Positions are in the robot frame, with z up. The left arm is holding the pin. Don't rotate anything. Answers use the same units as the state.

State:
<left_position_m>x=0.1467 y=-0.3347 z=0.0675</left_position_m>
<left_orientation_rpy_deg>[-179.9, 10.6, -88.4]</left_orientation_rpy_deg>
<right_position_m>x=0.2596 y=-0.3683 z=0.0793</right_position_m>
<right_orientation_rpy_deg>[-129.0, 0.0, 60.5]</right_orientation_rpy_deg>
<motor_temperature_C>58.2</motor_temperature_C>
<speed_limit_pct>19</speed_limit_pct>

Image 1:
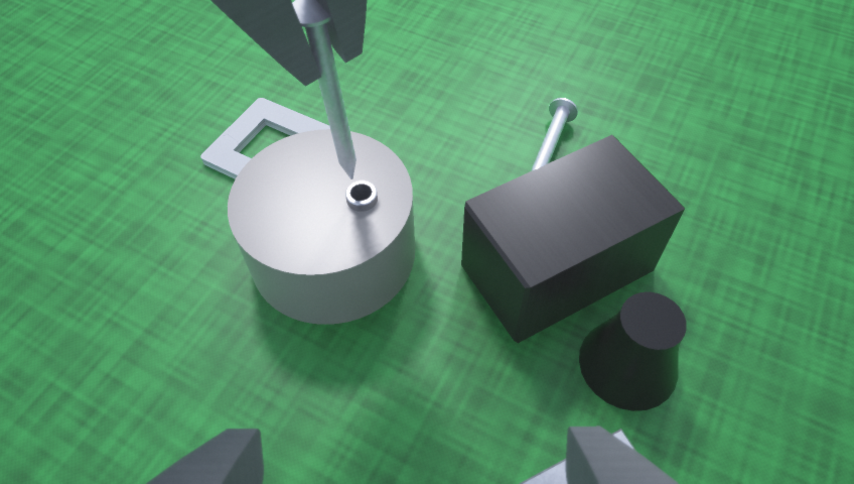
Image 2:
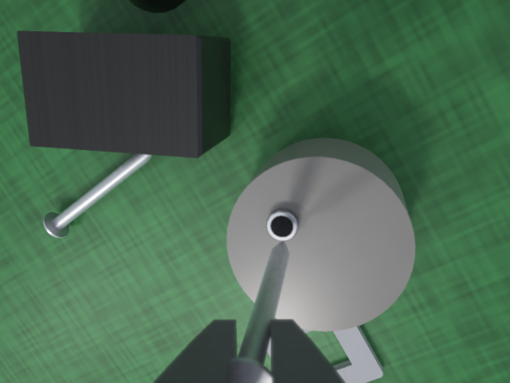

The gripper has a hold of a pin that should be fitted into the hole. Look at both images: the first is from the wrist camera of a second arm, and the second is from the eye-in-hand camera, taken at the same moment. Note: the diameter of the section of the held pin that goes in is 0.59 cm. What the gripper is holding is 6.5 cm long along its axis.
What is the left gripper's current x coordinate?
0.1467 m

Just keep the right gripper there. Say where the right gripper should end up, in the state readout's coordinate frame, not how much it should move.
x=0.2596 y=-0.3683 z=0.0793
